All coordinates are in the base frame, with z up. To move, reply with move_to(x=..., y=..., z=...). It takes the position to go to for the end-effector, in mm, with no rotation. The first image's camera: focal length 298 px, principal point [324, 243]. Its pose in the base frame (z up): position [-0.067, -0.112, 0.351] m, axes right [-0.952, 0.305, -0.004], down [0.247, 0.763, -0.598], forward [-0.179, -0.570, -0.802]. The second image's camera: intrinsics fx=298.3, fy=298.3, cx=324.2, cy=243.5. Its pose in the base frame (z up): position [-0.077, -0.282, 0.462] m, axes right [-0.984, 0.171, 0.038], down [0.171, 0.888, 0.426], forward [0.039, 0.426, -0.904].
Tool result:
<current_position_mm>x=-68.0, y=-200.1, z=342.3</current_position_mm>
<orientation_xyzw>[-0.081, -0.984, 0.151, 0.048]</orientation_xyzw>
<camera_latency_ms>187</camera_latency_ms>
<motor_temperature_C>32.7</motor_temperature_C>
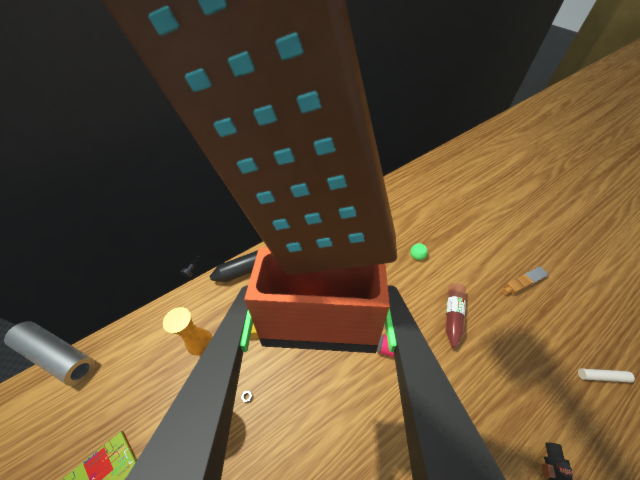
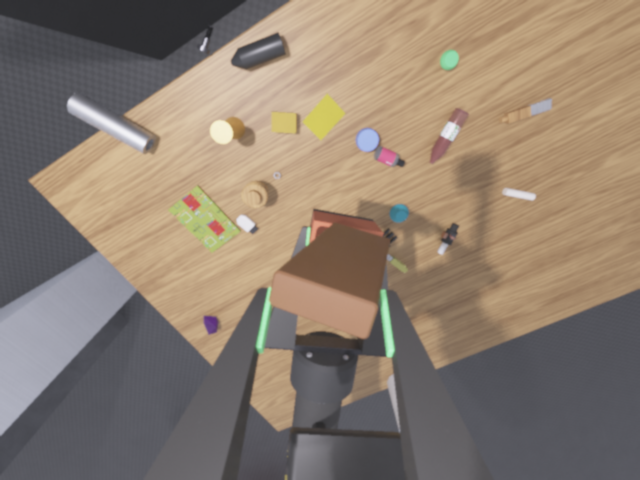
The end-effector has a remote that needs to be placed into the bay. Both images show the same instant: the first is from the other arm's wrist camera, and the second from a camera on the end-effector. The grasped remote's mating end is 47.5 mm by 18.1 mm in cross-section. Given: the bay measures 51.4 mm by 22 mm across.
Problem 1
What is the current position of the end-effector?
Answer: x=-68.0, y=-200.1, z=342.3
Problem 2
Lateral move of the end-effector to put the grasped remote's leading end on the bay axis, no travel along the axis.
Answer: move_to(x=-58.0, y=-197.5, z=342.9)
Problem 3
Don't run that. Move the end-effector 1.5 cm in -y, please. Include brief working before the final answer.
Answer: Now at x=-68.0, y=-200.1, z=342.3
Move by x=0.0, y=-15.0, z=0.0
x: -68.0 + 0.0 = -68.0
y: -200.1 - 15.0 = -215.1
z: 342.3 + 0.0 = 342.3
Answer: move_to(x=-68.0, y=-215.1, z=342.3)
